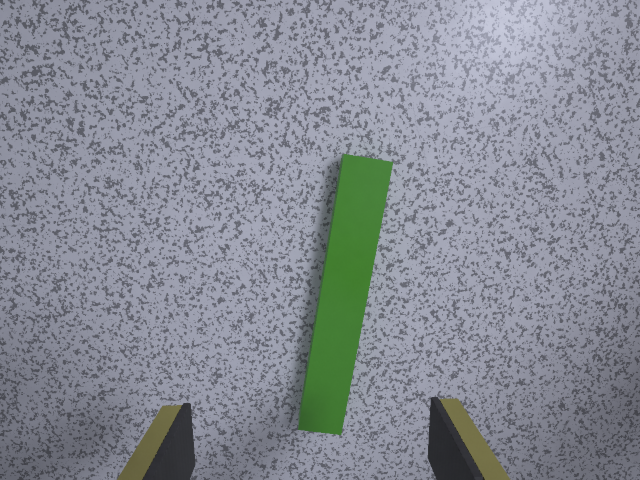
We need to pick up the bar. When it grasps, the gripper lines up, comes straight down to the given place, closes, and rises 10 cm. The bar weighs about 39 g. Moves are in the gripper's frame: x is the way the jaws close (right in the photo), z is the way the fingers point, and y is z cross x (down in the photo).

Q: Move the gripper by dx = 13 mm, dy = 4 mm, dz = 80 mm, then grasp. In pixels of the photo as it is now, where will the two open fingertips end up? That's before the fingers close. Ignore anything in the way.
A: [264, 336] and [405, 333]

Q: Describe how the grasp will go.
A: It's held firmly, and lifts cleanly.

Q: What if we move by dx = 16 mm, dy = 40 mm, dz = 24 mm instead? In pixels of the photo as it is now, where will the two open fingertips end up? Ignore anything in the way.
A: [257, 478] and [443, 472]

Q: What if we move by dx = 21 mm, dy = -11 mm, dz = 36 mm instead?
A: [270, 348] and [454, 344]

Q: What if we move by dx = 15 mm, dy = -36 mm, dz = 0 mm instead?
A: [235, 327] and [482, 322]
